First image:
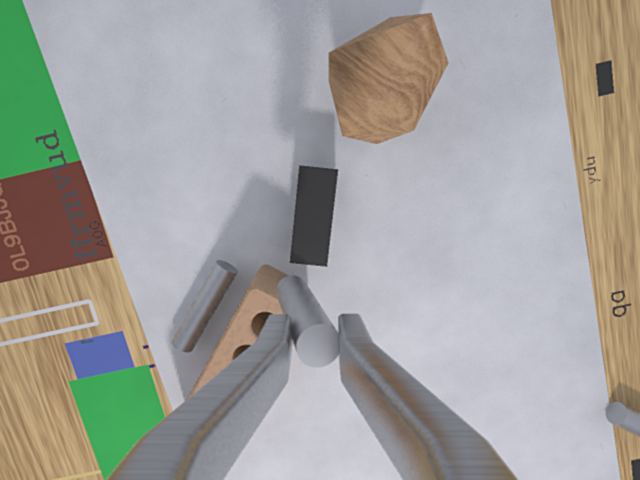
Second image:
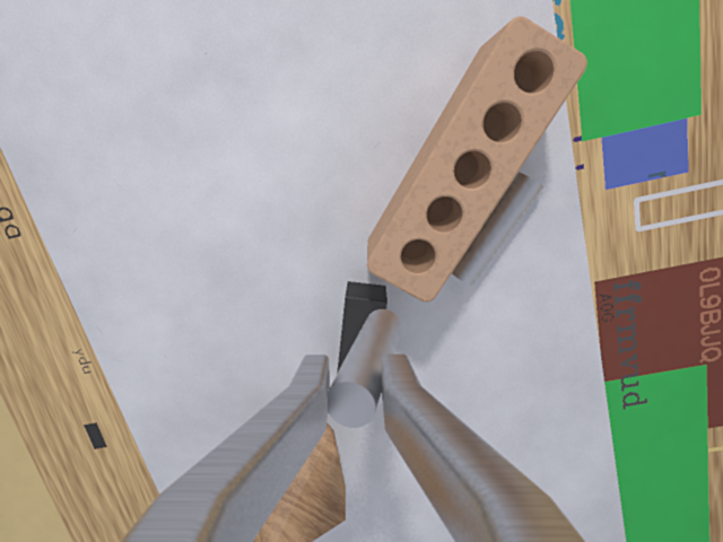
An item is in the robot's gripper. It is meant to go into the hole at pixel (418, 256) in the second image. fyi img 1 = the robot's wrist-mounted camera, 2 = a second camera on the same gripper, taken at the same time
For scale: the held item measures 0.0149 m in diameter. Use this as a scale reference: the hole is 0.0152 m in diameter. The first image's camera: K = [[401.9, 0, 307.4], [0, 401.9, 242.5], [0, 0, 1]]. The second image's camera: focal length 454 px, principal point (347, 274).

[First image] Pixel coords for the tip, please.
(292, 290)
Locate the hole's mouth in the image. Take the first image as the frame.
(265, 325)
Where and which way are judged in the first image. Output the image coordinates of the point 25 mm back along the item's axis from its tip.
(301, 309)
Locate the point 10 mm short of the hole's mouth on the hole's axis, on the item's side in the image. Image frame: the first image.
(263, 333)
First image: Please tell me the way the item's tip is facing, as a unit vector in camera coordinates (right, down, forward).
[-0.18, -0.18, 0.97]
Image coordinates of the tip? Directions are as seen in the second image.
(383, 326)
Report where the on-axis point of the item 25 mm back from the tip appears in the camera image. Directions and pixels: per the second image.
(372, 352)
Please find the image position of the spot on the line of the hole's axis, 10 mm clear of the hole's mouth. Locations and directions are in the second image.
(420, 262)
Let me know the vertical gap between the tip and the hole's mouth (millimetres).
19
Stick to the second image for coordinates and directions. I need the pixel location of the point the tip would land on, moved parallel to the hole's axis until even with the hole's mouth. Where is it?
(382, 310)
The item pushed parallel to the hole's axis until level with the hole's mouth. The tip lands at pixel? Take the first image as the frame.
(293, 279)
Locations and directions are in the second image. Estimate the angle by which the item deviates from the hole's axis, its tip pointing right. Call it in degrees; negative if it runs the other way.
11
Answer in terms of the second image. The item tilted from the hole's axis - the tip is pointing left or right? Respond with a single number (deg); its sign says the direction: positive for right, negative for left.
11
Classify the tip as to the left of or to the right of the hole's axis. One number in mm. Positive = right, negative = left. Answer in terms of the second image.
-20
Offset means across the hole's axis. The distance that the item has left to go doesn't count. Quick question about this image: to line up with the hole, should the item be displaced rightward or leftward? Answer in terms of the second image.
It should be displaced rightward.
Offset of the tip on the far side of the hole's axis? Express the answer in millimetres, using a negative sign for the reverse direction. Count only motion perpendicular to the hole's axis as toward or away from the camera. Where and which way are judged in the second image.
21
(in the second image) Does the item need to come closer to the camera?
Yes.
